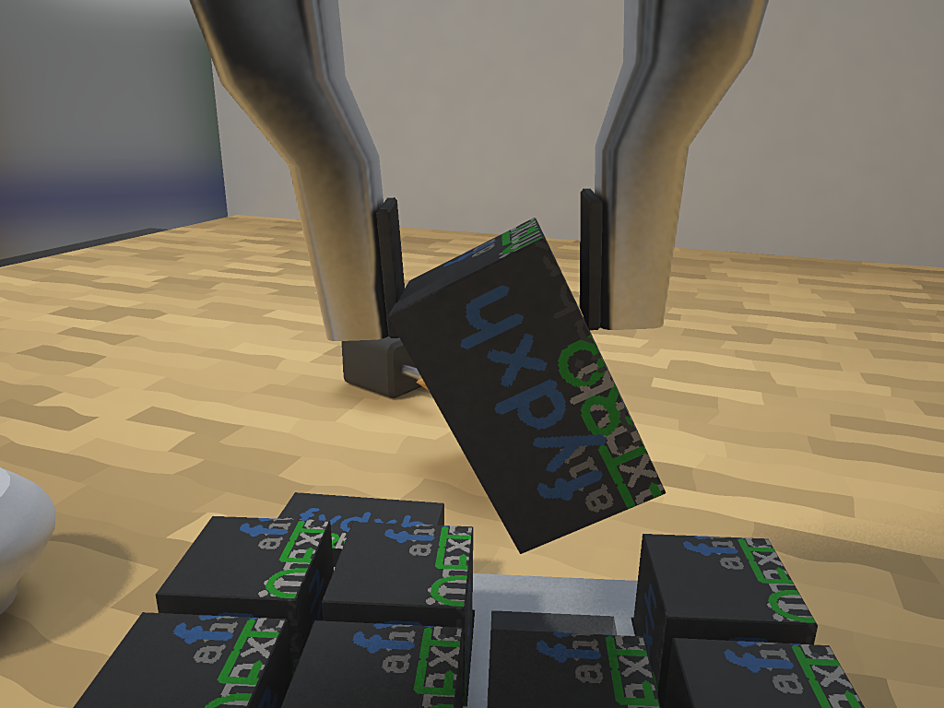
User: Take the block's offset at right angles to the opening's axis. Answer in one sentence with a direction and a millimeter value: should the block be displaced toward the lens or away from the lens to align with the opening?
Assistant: It should be displaced 2.4 mm away from the lens.
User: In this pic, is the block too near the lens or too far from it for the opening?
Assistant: Too near
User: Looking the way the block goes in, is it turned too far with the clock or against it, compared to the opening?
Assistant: Against it
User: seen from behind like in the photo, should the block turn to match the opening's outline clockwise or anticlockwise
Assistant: clockwise
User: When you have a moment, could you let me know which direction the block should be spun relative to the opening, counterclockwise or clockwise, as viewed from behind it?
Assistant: Clockwise
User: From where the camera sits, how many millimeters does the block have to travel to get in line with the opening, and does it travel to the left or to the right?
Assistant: 2.7 mm, to the left
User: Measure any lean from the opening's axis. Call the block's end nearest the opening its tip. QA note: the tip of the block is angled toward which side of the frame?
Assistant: Right
